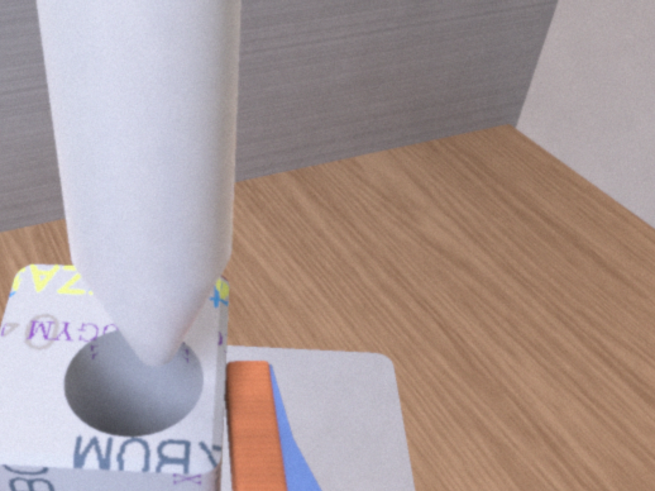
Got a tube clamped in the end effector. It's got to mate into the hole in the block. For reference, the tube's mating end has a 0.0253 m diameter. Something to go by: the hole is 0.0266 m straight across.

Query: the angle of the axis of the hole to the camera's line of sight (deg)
39

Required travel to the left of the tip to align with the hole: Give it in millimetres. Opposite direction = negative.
4.5

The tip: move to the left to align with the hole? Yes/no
Yes

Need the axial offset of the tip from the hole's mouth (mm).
10.6

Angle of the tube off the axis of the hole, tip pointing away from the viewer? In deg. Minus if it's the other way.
-7

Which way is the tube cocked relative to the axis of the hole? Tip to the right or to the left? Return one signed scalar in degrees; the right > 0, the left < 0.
-1

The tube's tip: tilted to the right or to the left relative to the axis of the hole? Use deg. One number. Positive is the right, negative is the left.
-1

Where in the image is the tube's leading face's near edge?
x=157, y=366

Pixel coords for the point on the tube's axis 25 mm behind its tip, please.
x=150, y=235

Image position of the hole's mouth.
x=133, y=379

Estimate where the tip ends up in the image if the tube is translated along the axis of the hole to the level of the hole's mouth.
x=158, y=390

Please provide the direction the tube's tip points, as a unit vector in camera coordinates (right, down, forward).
[0.01, 0.71, 0.70]

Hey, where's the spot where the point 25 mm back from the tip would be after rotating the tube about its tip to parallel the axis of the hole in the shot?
x=149, y=247

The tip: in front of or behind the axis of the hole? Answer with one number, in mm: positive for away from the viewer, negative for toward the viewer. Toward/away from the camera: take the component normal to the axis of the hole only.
-3.3

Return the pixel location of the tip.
x=156, y=354
